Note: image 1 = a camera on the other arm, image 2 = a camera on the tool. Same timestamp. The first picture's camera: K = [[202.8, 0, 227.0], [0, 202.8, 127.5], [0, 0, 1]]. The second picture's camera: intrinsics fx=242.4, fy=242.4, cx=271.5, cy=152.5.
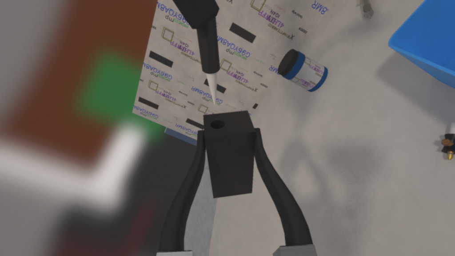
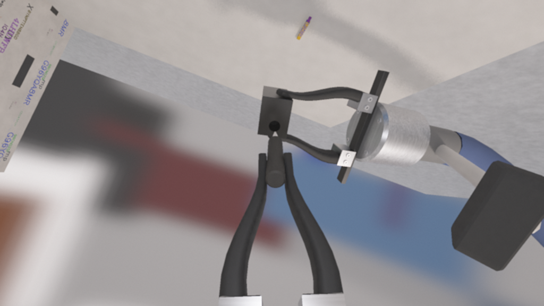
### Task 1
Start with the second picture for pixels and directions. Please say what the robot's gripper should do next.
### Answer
It's lined up and straight, so slide it straight in.
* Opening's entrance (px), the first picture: [217, 124]
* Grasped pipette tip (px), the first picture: [215, 103]
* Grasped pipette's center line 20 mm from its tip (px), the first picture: [211, 75]
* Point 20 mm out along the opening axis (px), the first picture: [215, 100]
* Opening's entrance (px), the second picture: [274, 126]
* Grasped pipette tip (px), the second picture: [275, 132]
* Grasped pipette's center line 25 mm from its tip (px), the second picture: [275, 143]
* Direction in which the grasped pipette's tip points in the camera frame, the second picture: [0.01, -0.39, 0.92]
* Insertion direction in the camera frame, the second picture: [-0.02, -0.38, 0.92]
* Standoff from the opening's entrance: 17.3 mm
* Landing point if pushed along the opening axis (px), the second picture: [274, 126]
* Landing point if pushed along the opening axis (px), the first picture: [216, 124]
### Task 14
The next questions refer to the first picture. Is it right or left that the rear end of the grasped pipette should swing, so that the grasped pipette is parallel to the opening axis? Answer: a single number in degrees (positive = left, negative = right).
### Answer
-1
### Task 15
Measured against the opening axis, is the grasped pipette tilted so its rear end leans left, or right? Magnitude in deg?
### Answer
Left, 1°
